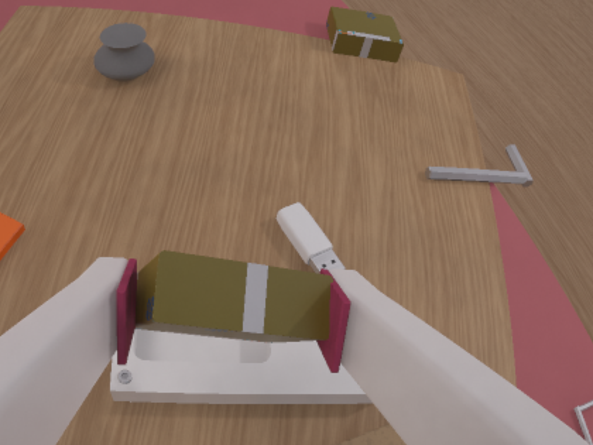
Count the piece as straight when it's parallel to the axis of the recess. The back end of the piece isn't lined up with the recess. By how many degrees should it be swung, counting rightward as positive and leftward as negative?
-16°

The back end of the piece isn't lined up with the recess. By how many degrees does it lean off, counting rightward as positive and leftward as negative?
+16°

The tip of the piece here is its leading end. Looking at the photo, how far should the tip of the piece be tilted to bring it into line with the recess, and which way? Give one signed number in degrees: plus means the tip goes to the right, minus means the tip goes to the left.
16°

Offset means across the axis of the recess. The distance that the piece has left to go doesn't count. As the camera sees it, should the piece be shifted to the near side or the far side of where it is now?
the far side

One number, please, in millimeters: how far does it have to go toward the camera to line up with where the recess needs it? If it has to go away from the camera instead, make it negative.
-11.8 mm

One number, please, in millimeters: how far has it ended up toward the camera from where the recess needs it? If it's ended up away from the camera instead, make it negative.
+11.8 mm

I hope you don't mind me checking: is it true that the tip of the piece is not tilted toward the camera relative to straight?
Yes

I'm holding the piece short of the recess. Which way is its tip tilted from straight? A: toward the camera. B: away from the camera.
B
